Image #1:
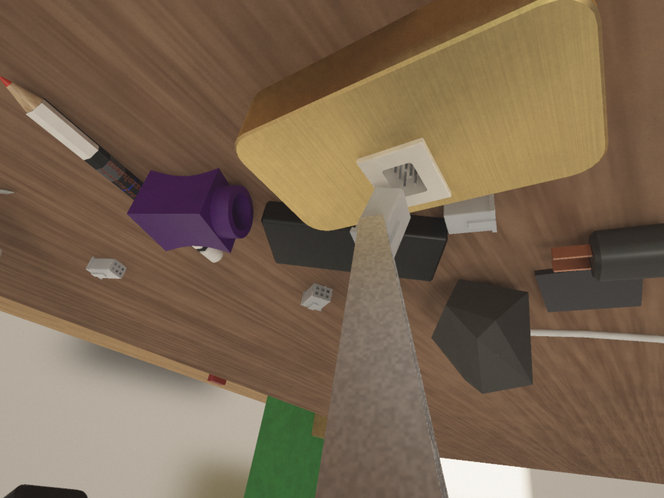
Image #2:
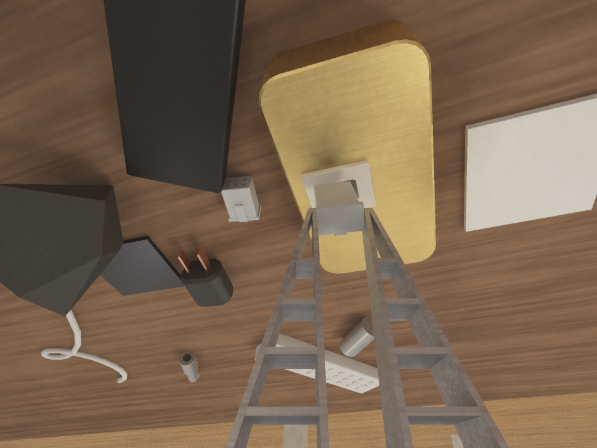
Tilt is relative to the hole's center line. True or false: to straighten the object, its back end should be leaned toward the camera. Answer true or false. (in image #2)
false

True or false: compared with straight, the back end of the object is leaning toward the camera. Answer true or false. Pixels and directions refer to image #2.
true

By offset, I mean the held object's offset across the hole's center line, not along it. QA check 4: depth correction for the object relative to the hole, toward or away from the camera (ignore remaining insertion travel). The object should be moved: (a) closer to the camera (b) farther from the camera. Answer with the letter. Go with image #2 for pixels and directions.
b

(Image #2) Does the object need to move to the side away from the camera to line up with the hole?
Yes

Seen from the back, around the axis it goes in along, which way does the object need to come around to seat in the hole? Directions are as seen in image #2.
Counterclockwise

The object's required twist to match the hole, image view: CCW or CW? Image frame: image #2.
CCW

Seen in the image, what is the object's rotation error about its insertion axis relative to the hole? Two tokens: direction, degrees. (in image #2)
clockwise 11

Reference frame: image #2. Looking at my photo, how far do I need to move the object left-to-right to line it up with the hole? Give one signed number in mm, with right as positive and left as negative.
+3 mm

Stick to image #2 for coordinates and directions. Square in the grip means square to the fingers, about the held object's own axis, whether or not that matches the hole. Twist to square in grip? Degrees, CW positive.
+5°

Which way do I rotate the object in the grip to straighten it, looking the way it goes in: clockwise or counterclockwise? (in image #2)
clockwise

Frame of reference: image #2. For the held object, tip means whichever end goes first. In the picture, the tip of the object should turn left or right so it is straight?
right

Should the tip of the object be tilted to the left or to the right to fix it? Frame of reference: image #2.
The tip should be tilted to the right.
